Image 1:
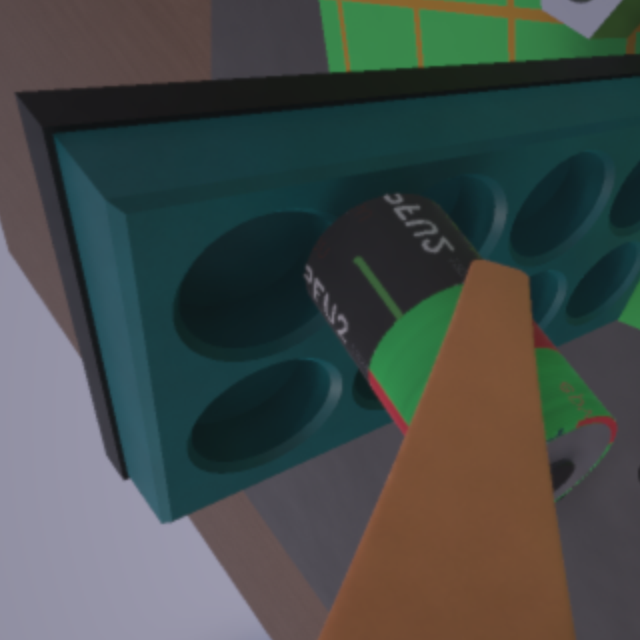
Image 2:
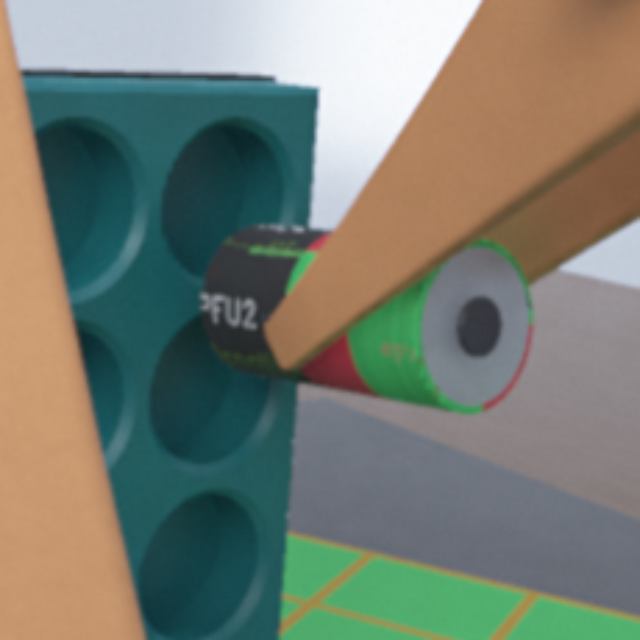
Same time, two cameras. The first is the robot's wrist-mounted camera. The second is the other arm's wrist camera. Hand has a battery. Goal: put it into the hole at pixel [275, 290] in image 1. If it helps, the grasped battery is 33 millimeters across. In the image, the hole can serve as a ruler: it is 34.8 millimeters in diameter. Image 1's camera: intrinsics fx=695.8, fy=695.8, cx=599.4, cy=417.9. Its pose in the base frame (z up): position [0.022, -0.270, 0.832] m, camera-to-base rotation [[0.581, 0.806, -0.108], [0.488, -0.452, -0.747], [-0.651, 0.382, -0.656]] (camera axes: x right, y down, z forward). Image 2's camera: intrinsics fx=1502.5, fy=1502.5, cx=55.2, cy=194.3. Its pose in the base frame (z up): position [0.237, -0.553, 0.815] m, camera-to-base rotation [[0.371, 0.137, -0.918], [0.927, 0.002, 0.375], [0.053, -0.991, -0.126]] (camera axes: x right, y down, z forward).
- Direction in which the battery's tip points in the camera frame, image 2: [-0.56, -0.03, 0.83]
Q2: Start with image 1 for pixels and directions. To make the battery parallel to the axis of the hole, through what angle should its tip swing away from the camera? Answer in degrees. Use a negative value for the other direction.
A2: -4
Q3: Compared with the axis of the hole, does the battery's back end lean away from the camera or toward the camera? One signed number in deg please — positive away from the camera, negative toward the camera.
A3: -4
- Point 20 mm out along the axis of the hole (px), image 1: [332, 358]
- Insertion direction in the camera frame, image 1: [-0.67, -0.70, 0.26]
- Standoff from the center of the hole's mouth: 4.7 mm
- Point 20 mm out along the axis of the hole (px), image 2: [292, 218]
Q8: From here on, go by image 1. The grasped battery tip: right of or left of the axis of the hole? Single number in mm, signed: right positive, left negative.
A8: 20.4
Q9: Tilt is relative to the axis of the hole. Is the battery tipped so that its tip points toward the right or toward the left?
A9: Its tip points toward the right.
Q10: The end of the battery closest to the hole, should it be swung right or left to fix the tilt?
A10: It should be swung left.
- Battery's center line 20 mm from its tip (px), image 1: [430, 323]
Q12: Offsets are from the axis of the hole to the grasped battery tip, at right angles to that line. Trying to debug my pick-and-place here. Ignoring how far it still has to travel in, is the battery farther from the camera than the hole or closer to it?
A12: Farther
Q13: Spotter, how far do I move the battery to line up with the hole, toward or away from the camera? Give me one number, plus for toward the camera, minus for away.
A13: +6.4 mm
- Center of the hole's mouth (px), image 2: [230, 205]
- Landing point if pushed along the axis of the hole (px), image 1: [368, 244]
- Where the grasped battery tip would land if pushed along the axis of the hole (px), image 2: [244, 295]
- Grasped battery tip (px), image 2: [258, 299]
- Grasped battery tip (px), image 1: [381, 258]
